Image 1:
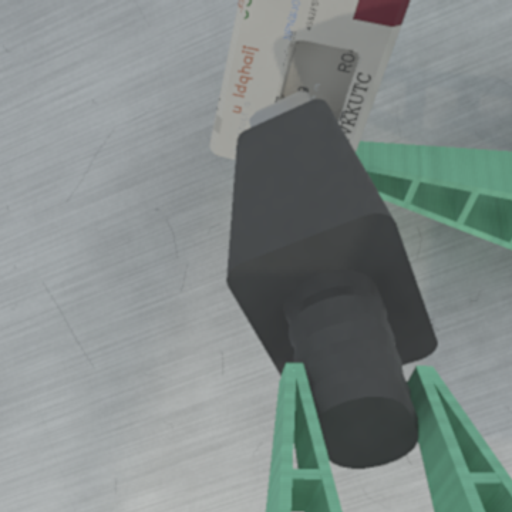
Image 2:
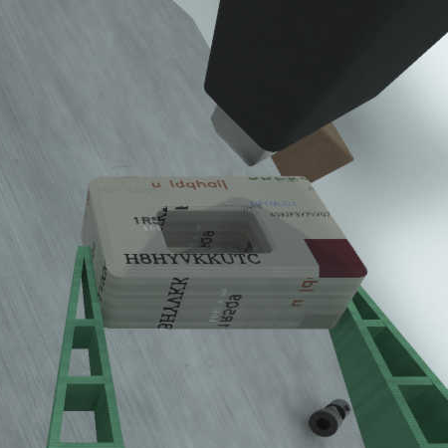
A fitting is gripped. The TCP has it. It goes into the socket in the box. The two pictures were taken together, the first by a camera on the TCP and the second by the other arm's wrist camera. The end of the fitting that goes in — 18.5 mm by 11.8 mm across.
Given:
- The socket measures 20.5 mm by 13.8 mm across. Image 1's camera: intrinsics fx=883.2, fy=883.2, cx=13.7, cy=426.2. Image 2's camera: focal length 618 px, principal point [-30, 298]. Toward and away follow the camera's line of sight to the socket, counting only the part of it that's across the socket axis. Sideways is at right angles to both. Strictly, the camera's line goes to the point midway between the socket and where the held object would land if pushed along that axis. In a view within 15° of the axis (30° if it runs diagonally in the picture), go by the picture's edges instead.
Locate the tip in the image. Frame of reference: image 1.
[289, 129]

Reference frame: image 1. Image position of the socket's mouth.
[313, 91]

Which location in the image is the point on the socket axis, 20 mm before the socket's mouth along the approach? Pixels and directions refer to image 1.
[294, 143]

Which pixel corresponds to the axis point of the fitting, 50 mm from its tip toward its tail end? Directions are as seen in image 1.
[335, 311]

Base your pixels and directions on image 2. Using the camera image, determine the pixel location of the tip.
[264, 130]

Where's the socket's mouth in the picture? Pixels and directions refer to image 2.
[213, 228]

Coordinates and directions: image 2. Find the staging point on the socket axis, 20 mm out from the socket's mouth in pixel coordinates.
[243, 141]

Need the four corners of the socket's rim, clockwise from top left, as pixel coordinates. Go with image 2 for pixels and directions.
[155, 208], [253, 208], [275, 251], [169, 251]

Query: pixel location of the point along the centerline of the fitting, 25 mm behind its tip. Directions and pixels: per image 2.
[337, 15]

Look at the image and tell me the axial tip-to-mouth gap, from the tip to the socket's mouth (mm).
21 mm

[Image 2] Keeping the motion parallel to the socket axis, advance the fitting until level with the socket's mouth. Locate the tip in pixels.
[229, 223]

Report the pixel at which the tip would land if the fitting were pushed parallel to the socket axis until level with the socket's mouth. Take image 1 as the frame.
[311, 73]

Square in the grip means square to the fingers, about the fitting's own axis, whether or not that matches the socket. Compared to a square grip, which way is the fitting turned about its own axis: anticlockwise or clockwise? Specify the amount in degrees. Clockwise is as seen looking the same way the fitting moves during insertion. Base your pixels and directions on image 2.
anticlockwise, 31.4 degrees

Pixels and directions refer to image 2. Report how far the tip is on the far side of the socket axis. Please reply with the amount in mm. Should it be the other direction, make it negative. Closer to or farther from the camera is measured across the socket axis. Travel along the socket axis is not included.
+3

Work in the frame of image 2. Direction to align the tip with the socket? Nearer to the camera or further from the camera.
nearer

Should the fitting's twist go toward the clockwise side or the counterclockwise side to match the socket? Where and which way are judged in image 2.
clockwise

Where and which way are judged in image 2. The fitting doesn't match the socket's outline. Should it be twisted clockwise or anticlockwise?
clockwise

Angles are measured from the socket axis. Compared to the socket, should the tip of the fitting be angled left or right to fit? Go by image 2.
Right.

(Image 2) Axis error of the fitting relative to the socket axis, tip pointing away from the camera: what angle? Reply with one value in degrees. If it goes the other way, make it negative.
+19.0

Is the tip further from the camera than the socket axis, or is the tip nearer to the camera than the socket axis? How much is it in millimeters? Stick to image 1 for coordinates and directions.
nearer, 4 mm
